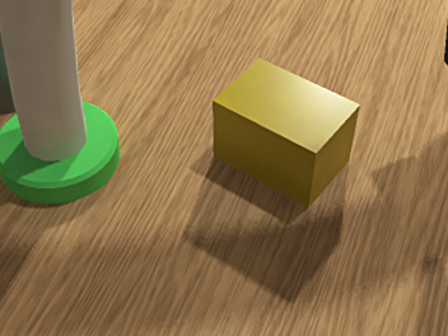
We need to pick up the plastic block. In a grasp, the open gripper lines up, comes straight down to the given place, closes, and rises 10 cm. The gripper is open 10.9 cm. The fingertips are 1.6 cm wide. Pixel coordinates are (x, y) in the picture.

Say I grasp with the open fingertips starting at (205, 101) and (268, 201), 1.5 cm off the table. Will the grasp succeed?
No
